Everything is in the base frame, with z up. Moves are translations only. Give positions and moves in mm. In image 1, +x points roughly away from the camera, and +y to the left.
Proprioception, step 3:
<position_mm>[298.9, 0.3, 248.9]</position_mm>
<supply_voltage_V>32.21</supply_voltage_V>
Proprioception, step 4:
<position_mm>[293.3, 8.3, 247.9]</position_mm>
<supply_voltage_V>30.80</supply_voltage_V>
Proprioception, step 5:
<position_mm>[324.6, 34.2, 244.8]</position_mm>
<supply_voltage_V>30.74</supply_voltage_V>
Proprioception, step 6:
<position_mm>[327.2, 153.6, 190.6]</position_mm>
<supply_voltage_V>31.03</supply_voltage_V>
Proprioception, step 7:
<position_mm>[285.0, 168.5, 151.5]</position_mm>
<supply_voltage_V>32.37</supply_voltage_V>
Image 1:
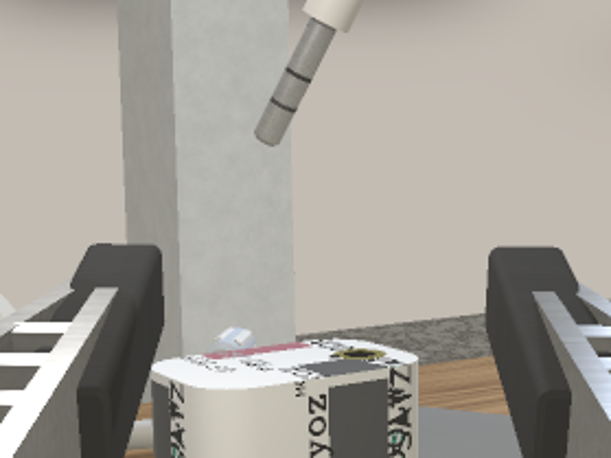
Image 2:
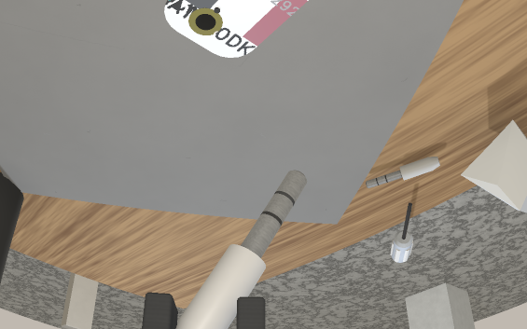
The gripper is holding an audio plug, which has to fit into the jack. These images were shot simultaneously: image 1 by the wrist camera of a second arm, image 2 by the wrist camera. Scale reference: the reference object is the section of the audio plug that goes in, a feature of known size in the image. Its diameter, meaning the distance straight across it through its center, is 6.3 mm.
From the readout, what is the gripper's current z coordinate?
151.5
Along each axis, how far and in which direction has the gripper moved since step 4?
[-8.3, 160.2, -96.4]
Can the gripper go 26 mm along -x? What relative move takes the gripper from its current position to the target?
[-26.0, 0.0, 0.0]
